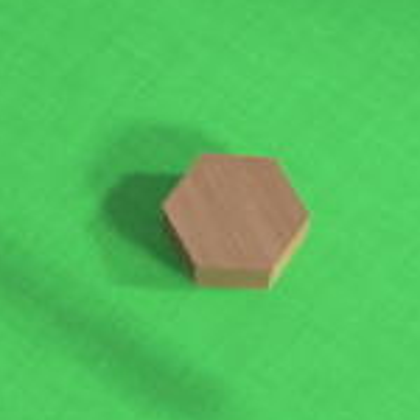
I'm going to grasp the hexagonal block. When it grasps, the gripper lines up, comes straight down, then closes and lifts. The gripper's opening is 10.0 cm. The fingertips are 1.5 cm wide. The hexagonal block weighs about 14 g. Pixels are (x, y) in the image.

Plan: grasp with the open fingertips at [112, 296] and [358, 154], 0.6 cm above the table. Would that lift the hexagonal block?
Yes.
